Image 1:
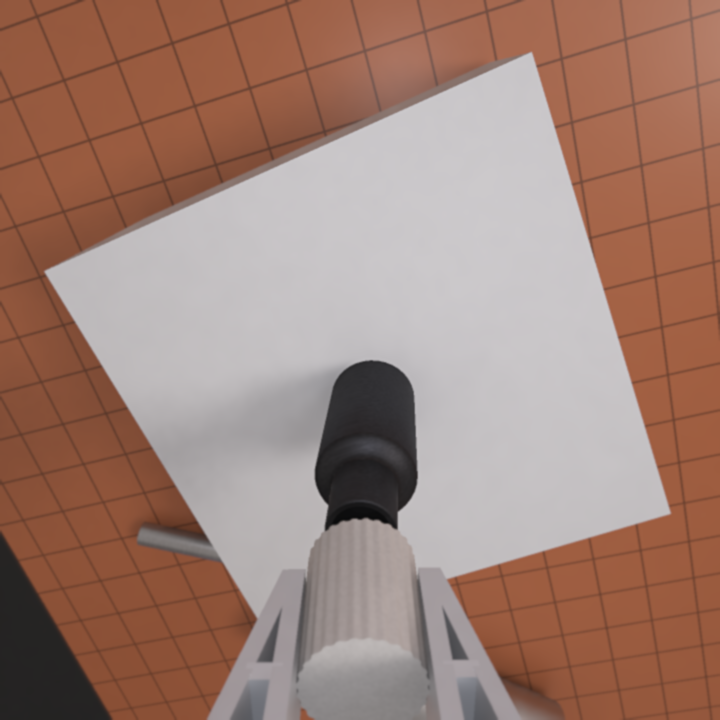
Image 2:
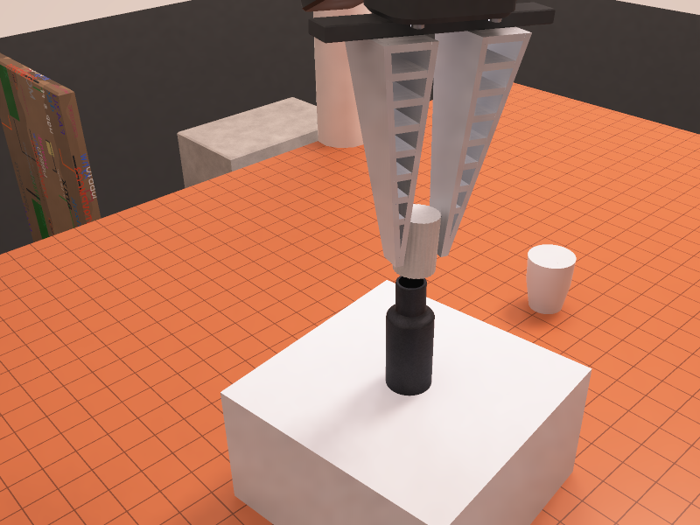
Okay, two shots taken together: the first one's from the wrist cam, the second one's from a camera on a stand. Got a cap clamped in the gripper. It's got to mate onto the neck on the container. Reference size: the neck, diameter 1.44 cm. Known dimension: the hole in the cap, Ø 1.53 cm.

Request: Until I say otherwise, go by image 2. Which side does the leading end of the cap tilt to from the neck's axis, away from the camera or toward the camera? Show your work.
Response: If it were straight, the cap would be seen about 58° from end-on
It's seen about 60° from end-on
Its tail end leans 60 - 58 = 2° away from the camera, so its leading end points toward the camera
Answer: Toward

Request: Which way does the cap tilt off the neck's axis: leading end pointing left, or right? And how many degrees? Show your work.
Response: Leading end at (413, 268)
20 mm back along its center line: (417, 228)
If it were straight, that would be at (415, 229)
The difference has a component of 2.4 px right
At about 2.27 px/mm, that's 2.4 / 2.27 = 1.1 mm
Its tail end leans asin(1.1 / 20) = 3° that way, so its leading end points left
Answer: Left, 3°

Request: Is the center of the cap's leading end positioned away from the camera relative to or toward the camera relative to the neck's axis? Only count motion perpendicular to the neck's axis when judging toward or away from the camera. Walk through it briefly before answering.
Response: Image 2: leading end at (413, 268), neck at (411, 281)
Image 1: leading end at (361, 562), neck at (360, 531)
Let g be the gap along the axis, d the offset away from image 2's camera, and s the offset to the right in image 2
s ≈ 1.0 mm
In image 2 it looks 6.1 mm out along the axis: 0.84 g + 0.54 d = 6.1
In image 1 it looks 5.5 mm out along the axis: 0.61 g - 0.71 d + 0.36 s = 5.5
Solving: g = 7.7 mm, d = -0.6 mm
Answer: Toward
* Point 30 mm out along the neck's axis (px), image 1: (350, 654)
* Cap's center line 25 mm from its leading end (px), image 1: (362, 674)
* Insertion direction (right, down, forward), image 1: [0.06, -0.39, 0.92]
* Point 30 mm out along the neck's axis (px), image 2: (412, 224)
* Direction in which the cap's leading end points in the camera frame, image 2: [-0.04, 0.87, 0.50]
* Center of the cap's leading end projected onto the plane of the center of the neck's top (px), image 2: (413, 282)
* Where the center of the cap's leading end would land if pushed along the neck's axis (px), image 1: (363, 536)
